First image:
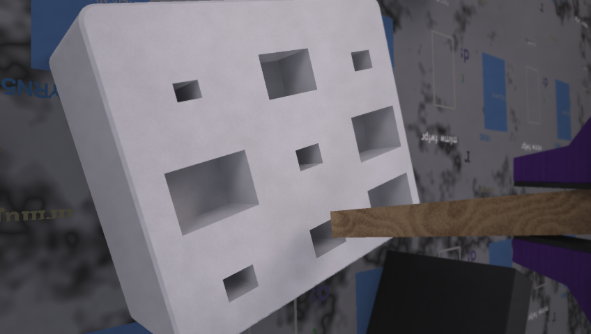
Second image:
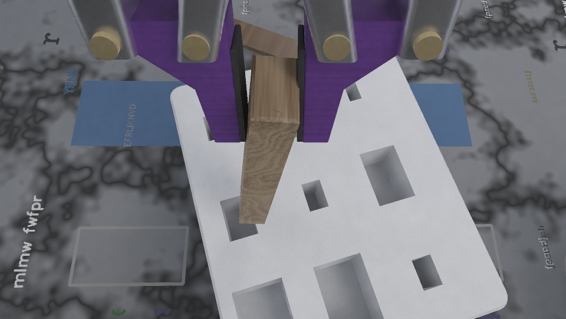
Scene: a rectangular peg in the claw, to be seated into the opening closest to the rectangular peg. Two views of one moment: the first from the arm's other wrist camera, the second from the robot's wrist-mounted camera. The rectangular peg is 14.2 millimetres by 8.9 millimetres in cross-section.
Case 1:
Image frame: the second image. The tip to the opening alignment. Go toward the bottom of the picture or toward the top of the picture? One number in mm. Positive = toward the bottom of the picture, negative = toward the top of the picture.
+2.1
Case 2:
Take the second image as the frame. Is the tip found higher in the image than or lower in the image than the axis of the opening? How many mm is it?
Higher, 2.1 mm
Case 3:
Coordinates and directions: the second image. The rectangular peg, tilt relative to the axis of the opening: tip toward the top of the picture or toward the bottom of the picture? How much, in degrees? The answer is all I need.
Down, 1 degree
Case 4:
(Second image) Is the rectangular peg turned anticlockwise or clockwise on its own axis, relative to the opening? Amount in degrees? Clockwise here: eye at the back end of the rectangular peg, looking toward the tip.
Clockwise, 17 degrees
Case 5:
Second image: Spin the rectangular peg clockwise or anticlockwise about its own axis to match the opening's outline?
Anticlockwise
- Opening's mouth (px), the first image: (328, 236)
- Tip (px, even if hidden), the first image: (345, 223)
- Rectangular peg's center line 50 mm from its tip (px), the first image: (482, 216)
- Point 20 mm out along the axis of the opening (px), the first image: (369, 241)
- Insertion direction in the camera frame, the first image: [-0.63, 0.04, 0.78]
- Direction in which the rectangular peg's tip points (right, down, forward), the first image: [-0.61, 0.14, 0.78]
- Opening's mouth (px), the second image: (238, 217)
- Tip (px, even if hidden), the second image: (252, 204)
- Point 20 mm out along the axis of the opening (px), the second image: (234, 203)
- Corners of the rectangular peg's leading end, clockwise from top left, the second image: (242, 186), (263, 187), (262, 222), (240, 222)
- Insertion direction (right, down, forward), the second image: [-0.04, 0.37, 0.93]
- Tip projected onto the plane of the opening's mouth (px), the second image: (253, 211)
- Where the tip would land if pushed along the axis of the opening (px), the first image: (324, 221)
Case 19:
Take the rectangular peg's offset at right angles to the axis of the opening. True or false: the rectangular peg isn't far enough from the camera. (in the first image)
True
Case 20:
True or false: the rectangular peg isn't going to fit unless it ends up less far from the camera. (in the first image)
False
